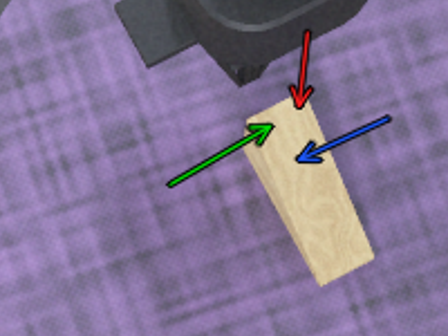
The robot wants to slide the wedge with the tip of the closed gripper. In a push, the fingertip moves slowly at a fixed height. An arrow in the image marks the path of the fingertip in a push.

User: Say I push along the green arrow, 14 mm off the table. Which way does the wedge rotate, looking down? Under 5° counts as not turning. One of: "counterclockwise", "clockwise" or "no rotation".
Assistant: clockwise
